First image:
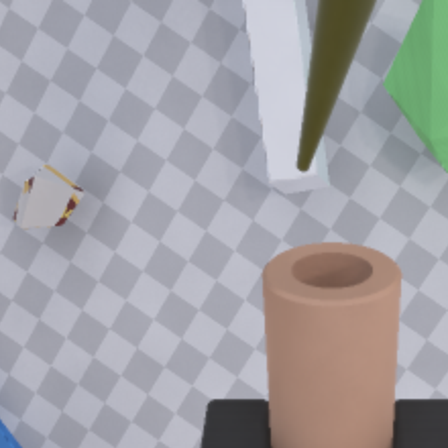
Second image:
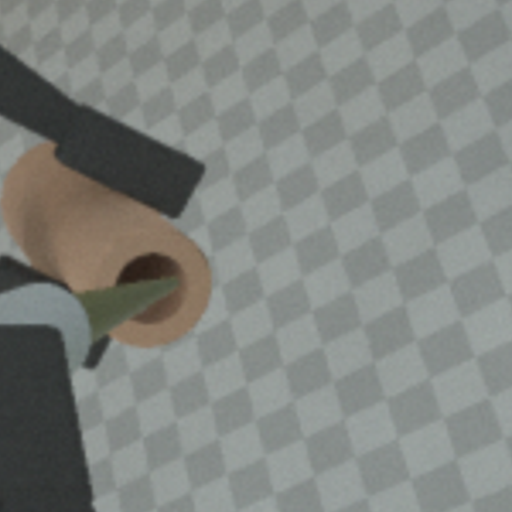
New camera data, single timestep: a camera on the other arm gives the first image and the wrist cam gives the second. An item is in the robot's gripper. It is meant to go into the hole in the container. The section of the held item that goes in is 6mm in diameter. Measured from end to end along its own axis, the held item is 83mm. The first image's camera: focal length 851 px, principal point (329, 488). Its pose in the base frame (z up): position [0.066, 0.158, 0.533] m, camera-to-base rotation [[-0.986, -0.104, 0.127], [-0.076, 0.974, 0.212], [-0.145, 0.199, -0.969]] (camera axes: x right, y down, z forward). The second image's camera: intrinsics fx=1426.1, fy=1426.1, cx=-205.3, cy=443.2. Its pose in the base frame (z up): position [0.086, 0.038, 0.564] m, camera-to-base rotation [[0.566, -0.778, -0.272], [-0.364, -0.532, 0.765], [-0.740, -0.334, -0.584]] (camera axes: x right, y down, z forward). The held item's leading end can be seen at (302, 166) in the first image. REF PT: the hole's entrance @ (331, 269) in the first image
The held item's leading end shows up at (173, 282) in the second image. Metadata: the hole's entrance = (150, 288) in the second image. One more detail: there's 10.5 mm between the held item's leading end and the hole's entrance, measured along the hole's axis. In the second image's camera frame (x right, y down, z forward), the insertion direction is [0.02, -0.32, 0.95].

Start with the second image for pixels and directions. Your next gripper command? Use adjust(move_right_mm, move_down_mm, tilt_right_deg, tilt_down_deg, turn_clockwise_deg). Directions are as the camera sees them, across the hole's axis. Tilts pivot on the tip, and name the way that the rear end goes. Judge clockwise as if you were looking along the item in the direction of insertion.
adjust(0.1, 2.9, 34, 2, 0)
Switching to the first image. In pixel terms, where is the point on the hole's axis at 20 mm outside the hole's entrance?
(332, 44)
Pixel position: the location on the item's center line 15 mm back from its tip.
(338, 29)
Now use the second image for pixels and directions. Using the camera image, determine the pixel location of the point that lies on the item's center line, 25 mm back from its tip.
(73, 321)
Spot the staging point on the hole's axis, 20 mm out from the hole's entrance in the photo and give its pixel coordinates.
(195, 332)
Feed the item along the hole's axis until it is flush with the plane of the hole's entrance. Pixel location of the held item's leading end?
(151, 262)
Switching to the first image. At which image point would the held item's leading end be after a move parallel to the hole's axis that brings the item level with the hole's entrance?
(305, 275)
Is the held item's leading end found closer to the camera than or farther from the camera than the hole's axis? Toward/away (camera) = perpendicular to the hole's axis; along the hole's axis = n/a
Closer
